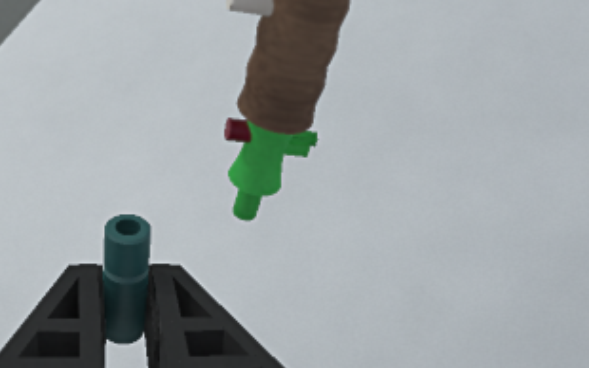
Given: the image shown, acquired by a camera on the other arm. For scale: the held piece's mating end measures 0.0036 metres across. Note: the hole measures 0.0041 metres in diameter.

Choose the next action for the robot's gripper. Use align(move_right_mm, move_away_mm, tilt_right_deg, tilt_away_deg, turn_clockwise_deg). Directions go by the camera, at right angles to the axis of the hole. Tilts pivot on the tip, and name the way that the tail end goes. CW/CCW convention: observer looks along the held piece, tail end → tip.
align(-17.1, 5.8, -8, 0, 0)
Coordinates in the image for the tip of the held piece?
(244, 213)
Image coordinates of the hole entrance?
(128, 227)
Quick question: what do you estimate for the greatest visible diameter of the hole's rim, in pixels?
26 px
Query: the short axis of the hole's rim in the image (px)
17 px
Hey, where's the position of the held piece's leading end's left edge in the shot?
(232, 210)
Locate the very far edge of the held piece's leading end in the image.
(244, 205)
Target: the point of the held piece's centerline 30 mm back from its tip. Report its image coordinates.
(298, 33)
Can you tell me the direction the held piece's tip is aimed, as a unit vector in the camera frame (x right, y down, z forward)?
[-0.13, 0.78, 0.61]
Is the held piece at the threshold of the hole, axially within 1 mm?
no
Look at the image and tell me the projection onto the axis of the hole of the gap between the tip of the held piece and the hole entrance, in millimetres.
9.5 mm
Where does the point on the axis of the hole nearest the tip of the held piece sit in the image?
(130, 178)
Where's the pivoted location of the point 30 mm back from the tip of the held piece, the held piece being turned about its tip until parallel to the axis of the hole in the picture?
(267, 28)
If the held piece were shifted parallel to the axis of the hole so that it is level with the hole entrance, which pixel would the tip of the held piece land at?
(237, 262)
